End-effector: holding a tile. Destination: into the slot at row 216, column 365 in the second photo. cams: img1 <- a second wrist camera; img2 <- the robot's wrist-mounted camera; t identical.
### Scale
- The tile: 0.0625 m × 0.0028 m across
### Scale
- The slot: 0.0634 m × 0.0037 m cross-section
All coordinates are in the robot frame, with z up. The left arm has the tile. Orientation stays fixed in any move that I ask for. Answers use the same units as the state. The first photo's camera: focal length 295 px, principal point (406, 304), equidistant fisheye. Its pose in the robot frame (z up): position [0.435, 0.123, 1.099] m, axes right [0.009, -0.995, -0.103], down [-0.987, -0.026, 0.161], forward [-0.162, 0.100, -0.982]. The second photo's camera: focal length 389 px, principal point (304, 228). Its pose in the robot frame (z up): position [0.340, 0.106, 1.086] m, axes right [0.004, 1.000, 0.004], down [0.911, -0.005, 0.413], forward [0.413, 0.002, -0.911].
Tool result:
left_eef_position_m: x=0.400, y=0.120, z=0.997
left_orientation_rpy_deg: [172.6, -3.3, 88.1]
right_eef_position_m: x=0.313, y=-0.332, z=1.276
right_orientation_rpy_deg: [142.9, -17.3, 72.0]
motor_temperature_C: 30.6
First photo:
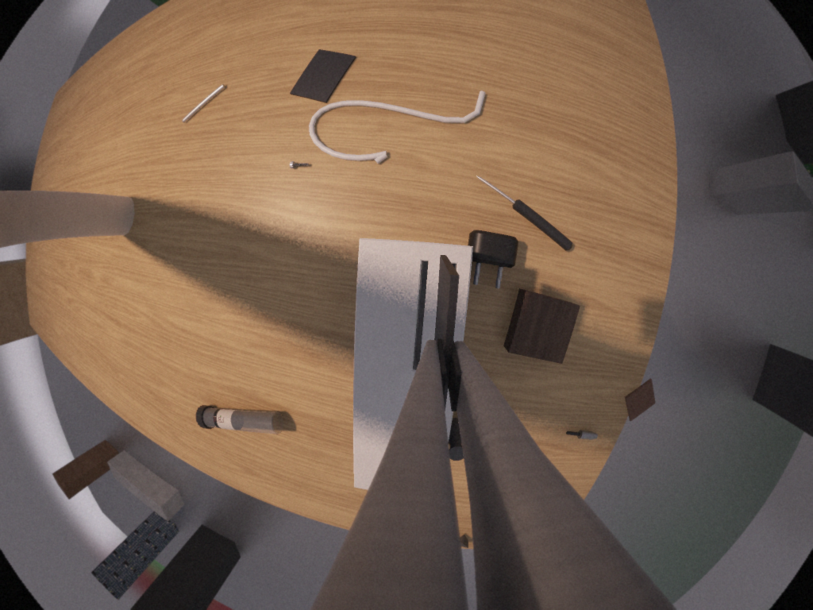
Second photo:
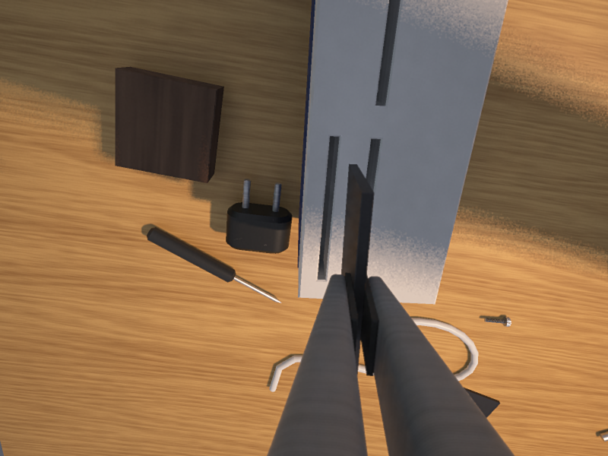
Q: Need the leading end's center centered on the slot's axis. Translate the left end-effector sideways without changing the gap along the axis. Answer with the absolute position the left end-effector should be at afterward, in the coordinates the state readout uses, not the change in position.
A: x=0.396, y=0.130, z=0.997
